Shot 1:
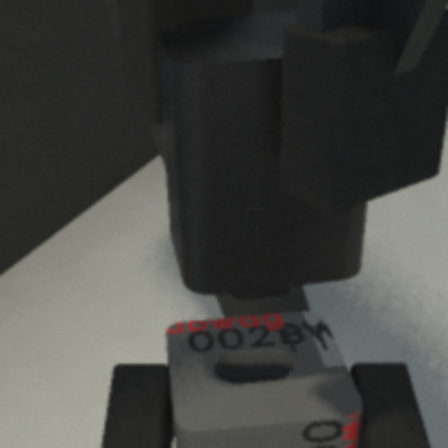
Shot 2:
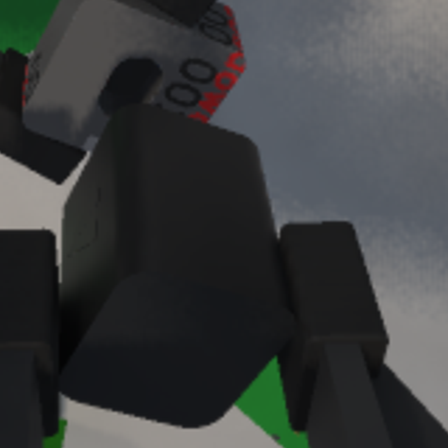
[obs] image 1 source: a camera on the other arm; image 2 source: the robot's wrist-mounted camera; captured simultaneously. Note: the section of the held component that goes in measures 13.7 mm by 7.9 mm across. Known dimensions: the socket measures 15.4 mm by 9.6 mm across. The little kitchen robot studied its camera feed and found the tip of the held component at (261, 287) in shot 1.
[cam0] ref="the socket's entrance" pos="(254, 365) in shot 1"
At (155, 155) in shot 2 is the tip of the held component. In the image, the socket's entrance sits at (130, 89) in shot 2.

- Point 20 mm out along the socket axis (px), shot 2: (135, 157)
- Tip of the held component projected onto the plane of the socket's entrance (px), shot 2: (151, 107)
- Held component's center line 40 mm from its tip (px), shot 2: (170, 325)

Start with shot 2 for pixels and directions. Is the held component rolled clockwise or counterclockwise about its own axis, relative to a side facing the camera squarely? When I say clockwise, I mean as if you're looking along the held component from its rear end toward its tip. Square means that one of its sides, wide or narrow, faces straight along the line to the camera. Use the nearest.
Clockwise

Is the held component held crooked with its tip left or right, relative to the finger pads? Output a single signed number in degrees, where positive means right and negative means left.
0

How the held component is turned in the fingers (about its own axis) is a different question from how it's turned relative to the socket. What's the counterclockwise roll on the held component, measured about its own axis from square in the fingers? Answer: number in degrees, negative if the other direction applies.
-24

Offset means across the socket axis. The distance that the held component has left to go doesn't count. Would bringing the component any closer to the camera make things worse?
No

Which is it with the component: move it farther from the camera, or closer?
Move it closer to the camera, 4.7 mm.
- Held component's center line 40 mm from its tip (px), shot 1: (262, 72)

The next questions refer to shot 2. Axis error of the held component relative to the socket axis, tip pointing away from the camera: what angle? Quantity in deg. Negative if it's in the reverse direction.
1
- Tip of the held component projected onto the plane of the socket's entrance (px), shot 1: (260, 347)

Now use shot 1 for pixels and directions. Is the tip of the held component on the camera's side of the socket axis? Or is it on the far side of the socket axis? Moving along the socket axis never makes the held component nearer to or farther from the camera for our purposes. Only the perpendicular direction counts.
Far side

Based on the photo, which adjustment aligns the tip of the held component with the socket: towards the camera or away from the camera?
Towards

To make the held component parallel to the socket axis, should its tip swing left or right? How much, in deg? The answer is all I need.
Left, 1°
